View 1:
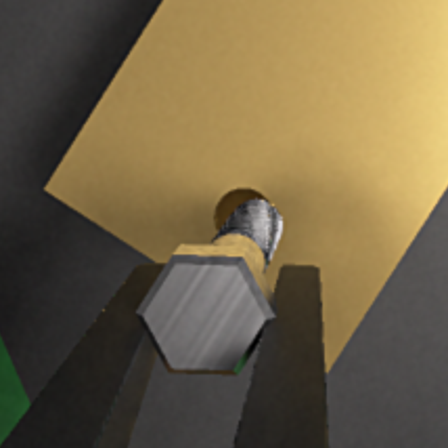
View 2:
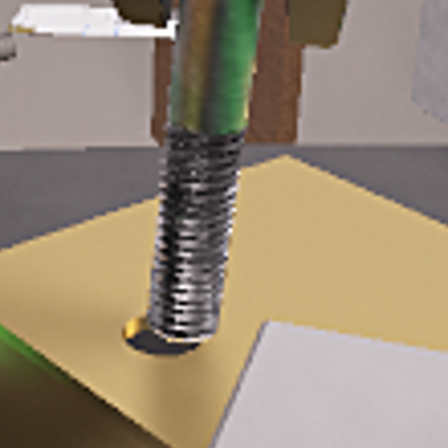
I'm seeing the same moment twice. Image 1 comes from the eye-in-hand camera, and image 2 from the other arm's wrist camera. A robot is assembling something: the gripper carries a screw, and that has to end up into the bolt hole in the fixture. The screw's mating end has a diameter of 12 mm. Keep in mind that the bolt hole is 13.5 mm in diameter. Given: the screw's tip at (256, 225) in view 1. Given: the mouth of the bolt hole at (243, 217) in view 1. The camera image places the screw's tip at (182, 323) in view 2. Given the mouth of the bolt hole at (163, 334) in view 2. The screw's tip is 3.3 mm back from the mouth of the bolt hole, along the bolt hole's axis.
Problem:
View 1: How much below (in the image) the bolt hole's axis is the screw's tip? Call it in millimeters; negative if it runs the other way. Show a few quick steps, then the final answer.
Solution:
Tip at (256, 225), bolt hole at (243, 217)
Gap along the axis ≈ 3.3 mm
Pushed straight in, it lands at (258, 222)
Its miss has a component of 4.8 px down in the image
Scale that way ≈ 4.44 px/mm
Offset = 4.8 / 4.44 = 1.1 mm
Answer: 1.1
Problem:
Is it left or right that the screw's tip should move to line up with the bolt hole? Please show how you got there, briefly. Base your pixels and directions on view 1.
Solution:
Tip at (256, 225), bolt hole at (243, 217)
Gap along the axis ≈ 3.3 mm
Pushed straight in, it lands at (258, 222)
Its miss has a component of 15.2 px right
Scale that way ≈ 4.41 px/mm
Offset = 15.2 / 4.41 = 3.4 mm
Answer: left
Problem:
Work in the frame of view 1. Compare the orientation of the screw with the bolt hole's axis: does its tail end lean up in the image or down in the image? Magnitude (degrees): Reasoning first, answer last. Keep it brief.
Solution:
Tip at (256, 225)
50 mm back along its center line: (223, 284)
If it were straight, that would be at (203, 273)
The difference has a component of 10.9 px down in the image
At about 5.77 px/mm, that's 10.9 / 5.77 = 1.9 mm
Its tail end leans asin(1.9 / 50) = 2° that way, so its tip points up in the image
Answer: down, 2 degrees
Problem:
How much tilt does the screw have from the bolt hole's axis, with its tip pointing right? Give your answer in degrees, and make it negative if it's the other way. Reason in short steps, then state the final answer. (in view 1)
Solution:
Tip at (256, 225)
50 mm back along its center line: (223, 284)
If it were straight, that would be at (203, 273)
The difference has a component of 19.8 px right
At about 5.74 px/mm, that's 19.8 / 5.74 = 3.4 mm
Its tail end leans asin(3.4 / 50) = 4° that way, so its tip points left
Answer: -4
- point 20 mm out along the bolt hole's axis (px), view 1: (224, 233)
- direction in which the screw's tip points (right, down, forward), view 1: [-0.05, -0.06, 1.00]
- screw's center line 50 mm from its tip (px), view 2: (217, 30)
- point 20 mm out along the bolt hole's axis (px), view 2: (167, 225)
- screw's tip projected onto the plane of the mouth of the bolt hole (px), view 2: (181, 341)
